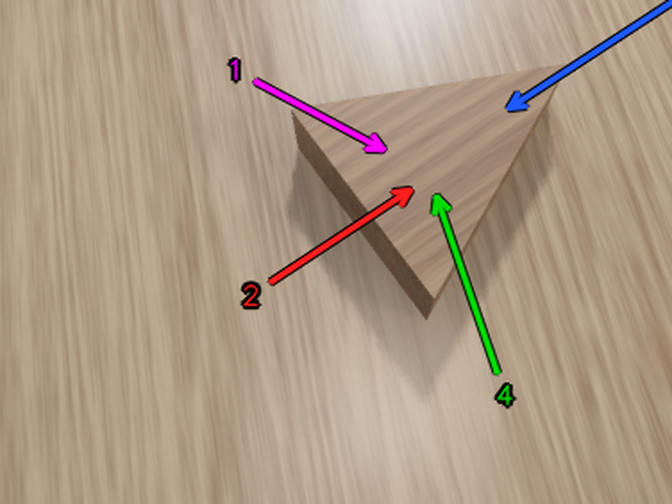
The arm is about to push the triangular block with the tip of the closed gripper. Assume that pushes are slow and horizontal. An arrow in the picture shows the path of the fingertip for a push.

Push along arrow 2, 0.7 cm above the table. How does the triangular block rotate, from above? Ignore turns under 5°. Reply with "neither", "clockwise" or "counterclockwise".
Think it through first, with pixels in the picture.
The push goes from [271, 281] to [409, 190].
In the picture, it goes mostly right.
The center of mass is at [428, 169]. Projected to the push's height, it's at [427, 177].
The push's line passes through the center of mass.
Pushing right, through the center of mass, slides it with almost no turn.
Answer: neither
